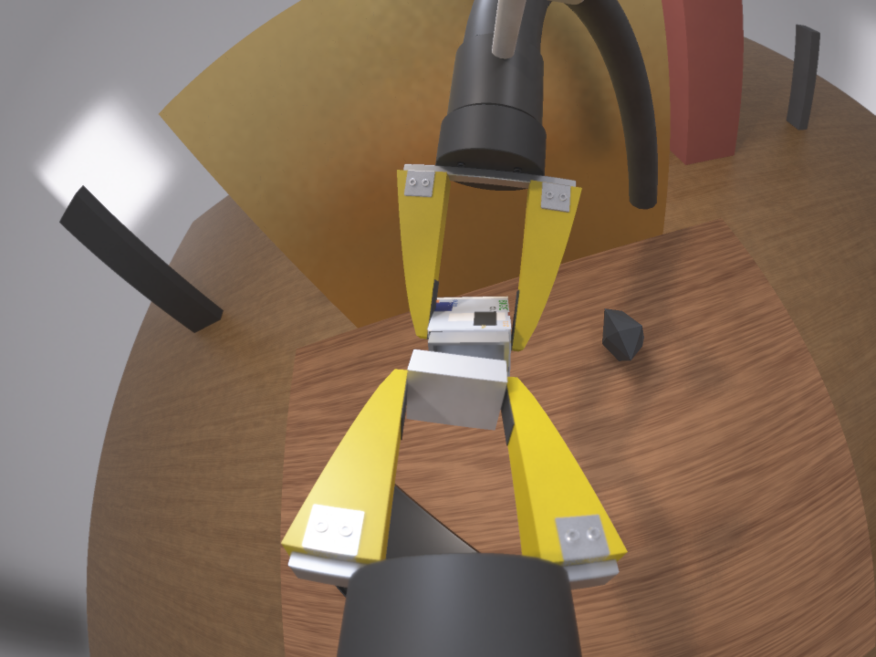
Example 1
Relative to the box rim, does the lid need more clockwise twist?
No.

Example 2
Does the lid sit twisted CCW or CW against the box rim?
It sits twisted 9° CW.

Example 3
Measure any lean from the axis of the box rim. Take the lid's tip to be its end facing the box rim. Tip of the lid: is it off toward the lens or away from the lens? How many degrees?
Toward the lens, 2°

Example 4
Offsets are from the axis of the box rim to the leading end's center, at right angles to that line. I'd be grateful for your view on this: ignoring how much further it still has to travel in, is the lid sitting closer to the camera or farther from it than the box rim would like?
farther

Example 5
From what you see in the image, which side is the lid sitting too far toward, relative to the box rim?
The left

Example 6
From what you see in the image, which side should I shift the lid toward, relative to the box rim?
The right
